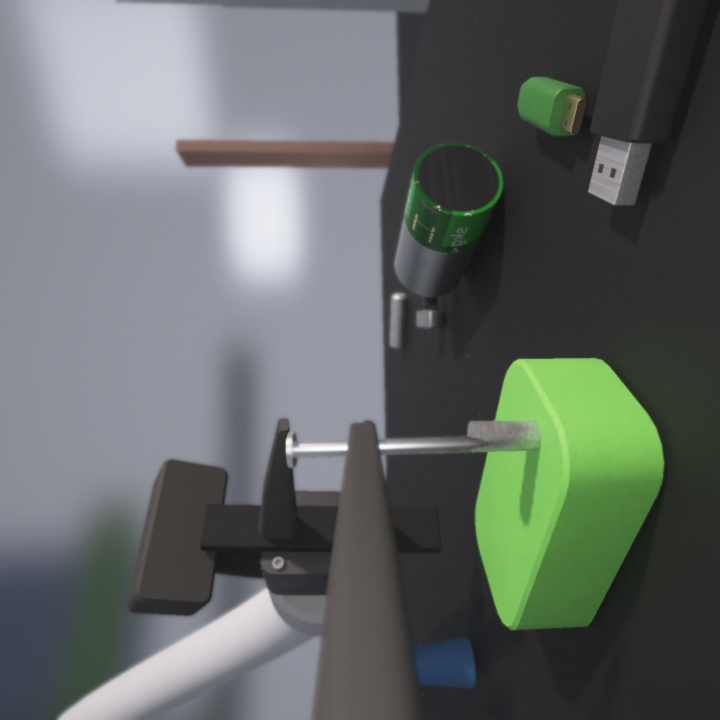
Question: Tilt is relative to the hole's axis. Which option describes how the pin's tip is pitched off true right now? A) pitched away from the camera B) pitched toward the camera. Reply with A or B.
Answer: B

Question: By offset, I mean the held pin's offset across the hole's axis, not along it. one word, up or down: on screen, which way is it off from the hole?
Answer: down

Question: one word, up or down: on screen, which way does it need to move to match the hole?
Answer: up

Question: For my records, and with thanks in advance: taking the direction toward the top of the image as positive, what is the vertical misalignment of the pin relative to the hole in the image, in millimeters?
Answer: -1 mm

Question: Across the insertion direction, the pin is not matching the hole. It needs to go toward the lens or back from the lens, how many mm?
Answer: Back from the lens, 14 mm.
